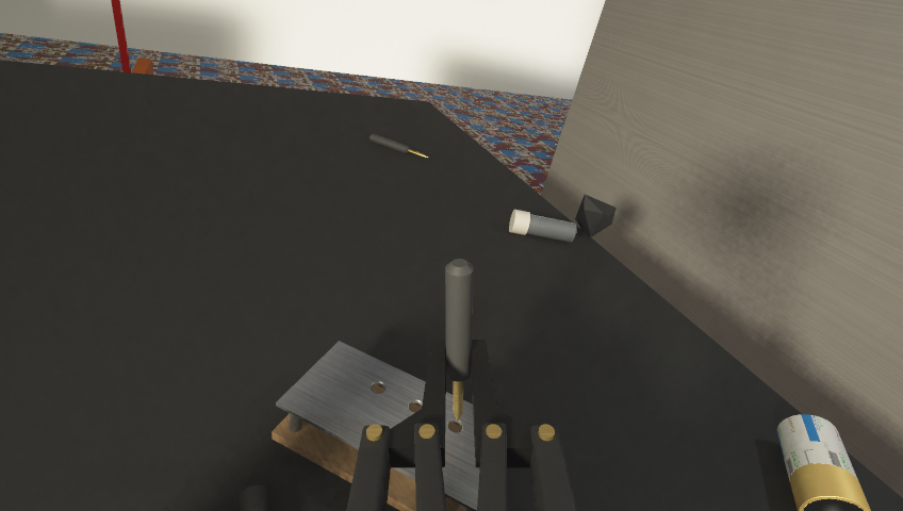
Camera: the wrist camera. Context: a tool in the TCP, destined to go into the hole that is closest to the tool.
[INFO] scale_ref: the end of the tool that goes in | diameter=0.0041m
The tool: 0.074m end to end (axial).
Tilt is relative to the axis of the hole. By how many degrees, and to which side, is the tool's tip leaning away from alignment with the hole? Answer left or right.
11 degrees, right
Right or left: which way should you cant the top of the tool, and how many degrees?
Right, 11 degrees
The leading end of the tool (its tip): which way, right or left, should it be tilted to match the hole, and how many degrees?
Left, 11°
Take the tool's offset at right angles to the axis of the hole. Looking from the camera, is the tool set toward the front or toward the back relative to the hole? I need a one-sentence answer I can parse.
It is set toward the front.
